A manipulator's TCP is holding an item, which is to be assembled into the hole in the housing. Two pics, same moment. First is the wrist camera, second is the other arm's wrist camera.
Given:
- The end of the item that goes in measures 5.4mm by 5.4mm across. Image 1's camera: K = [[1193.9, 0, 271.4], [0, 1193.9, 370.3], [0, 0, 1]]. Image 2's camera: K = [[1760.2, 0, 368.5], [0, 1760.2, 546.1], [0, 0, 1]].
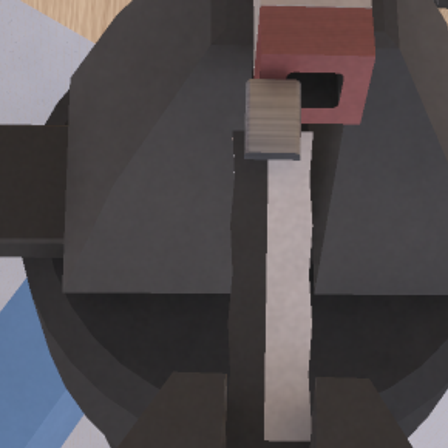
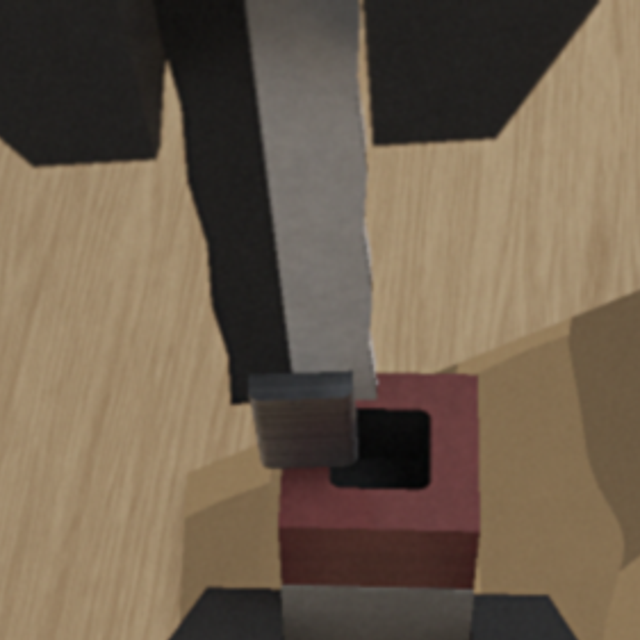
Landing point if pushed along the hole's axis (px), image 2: [308, 435]
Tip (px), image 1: [273, 91]
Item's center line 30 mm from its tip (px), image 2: [267, 72]
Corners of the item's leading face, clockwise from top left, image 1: [245, 77], [301, 79], [299, 105], [246, 104]
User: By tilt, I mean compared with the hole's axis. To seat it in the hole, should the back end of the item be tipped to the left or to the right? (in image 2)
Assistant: right
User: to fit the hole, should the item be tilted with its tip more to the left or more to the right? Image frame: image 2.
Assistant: left
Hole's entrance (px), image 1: [313, 90]
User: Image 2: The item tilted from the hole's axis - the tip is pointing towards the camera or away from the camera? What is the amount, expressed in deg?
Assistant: Away, 9 degrees
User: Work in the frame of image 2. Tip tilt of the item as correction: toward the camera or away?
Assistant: As correction, the tip should be tilted 9° toward the camera.
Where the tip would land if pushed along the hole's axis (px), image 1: [272, 85]
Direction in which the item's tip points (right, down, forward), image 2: [0.03, 0.42, 0.91]
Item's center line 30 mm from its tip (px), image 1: [268, 382]
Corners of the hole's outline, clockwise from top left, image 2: [331, 406], [432, 409], [431, 490], [328, 488]
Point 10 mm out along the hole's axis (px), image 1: [317, 174]
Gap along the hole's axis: 0.8 mm
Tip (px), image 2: [308, 427]
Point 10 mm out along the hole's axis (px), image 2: [383, 331]
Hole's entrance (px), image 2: [380, 448]
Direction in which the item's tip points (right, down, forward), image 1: [0.01, -0.97, 0.26]
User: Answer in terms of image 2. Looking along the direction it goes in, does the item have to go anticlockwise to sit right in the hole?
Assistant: No
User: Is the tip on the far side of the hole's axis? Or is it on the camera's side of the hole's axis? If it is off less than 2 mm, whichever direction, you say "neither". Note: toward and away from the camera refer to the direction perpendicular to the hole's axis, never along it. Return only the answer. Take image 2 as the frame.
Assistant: neither
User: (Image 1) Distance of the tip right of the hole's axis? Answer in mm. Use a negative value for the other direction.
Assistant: -4.0
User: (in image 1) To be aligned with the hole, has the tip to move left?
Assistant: No
